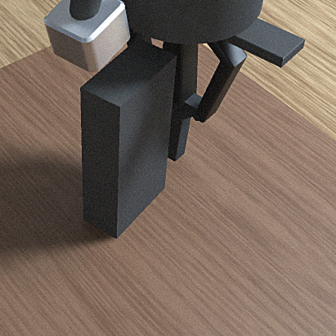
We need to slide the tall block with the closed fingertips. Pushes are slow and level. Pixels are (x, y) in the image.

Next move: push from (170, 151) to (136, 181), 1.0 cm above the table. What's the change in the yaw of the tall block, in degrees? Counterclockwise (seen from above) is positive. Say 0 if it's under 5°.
0
